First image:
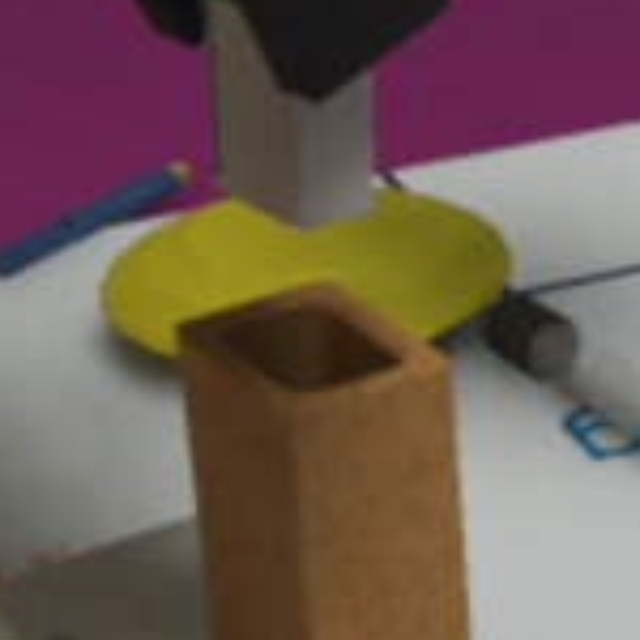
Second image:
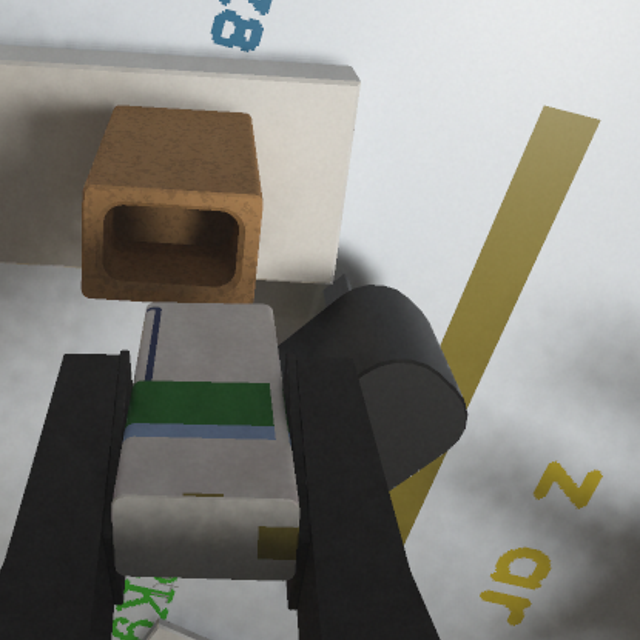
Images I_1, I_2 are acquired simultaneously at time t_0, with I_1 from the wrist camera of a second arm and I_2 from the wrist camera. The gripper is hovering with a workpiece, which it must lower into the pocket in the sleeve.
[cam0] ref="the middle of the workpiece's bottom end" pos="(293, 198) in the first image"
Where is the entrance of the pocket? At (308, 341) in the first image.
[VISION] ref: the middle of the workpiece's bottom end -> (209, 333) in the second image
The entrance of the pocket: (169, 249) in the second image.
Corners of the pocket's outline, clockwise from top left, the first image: (208, 324), (316, 292), (413, 358), (299, 394)
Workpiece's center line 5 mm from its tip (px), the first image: (290, 150)
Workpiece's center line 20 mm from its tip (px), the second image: (207, 417)
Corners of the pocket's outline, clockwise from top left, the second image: (103, 206), (240, 214), (234, 291), (101, 282)
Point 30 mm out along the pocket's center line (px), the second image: (157, 356)
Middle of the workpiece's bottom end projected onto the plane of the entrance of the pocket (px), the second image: (209, 270)
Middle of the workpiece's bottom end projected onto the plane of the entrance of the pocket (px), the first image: (310, 370)
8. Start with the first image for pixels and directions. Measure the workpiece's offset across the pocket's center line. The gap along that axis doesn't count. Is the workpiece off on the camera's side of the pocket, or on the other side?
the camera's side
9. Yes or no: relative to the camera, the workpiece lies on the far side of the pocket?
No
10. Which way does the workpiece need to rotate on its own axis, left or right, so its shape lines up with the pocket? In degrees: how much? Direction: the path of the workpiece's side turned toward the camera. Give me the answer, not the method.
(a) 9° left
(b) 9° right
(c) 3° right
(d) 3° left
d
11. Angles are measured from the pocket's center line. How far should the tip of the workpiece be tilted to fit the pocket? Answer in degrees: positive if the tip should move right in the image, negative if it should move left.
+3°
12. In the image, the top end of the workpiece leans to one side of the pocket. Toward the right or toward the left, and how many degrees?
Toward the right, 3°
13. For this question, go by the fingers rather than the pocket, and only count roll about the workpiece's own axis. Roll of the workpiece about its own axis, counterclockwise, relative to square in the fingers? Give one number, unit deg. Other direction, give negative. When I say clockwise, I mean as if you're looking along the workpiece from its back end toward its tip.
0
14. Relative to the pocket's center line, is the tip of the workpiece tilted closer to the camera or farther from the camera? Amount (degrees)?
2° closer
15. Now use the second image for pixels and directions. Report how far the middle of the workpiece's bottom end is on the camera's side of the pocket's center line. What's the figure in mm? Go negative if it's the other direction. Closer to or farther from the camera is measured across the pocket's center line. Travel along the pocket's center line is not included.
-3.2
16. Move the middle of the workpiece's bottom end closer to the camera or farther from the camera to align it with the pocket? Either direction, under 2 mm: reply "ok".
Closer
